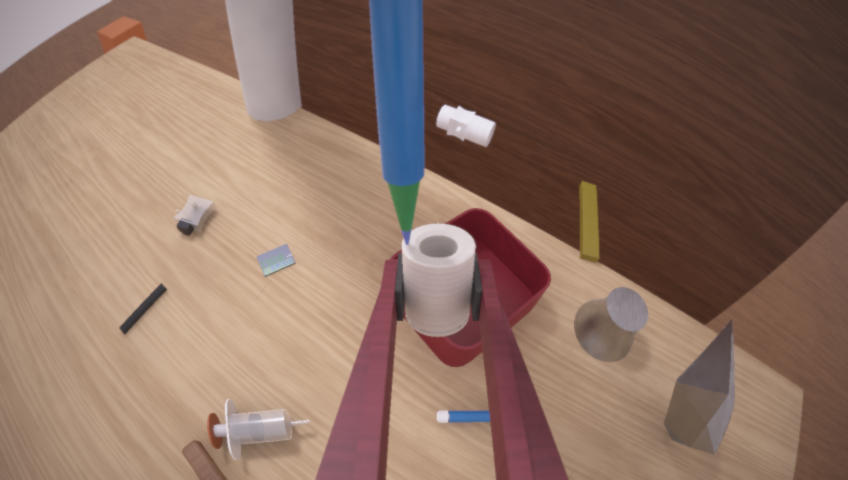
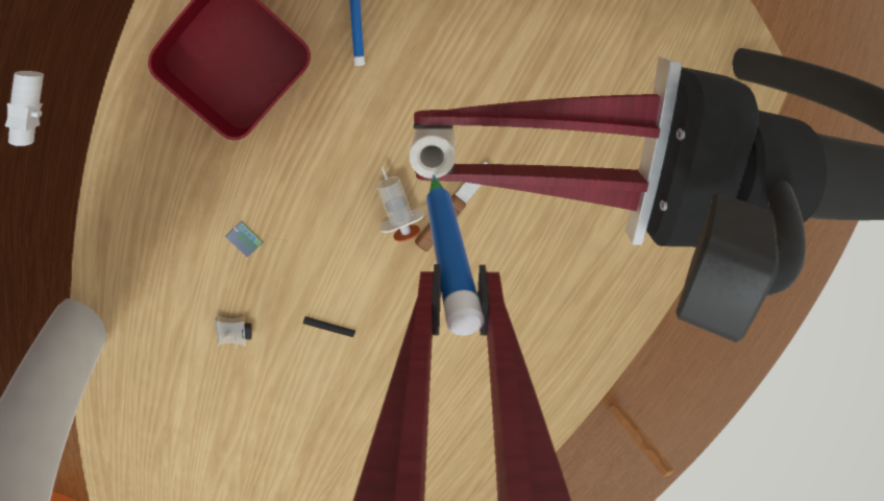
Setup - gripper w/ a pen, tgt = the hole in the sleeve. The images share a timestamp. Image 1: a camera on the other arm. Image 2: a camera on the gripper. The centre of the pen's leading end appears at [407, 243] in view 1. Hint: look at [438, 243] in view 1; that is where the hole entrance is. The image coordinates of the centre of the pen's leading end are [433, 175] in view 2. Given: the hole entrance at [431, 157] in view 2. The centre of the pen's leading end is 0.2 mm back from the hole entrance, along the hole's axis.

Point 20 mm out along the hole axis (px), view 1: [439, 171]
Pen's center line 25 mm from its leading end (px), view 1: [402, 158]
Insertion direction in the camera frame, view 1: [0.00, 0.81, 0.59]
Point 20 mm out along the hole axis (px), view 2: [429, 178]
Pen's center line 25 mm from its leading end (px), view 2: [439, 204]
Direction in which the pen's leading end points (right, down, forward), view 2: [-0.12, -0.57, 0.81]
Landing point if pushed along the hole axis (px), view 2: [433, 175]
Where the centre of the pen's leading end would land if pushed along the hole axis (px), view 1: [407, 244]
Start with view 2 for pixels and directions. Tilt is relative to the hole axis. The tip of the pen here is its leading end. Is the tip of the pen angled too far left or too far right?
Too far left
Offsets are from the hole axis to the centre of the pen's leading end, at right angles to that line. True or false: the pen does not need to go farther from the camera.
True
